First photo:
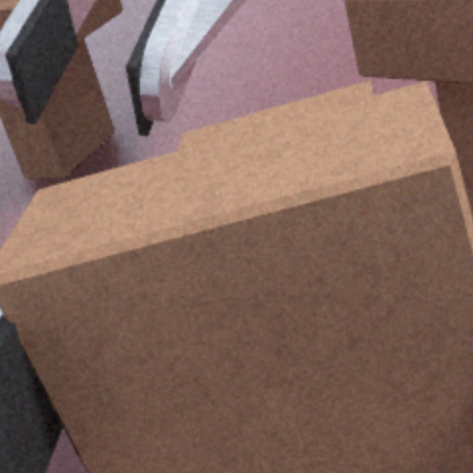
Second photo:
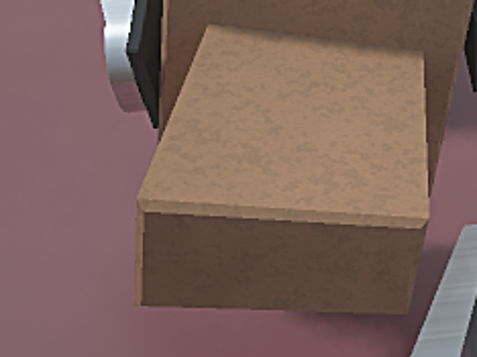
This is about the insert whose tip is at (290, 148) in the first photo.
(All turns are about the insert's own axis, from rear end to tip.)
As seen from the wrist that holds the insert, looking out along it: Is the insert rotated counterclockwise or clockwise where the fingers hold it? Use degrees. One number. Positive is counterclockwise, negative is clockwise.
13
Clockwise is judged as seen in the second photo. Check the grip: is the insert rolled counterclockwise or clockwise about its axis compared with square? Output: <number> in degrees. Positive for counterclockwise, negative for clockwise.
-13
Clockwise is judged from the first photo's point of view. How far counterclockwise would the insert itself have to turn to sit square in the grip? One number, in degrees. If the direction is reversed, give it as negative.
-13
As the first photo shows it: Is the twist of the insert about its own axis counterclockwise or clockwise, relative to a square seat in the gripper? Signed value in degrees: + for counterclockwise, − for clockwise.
13
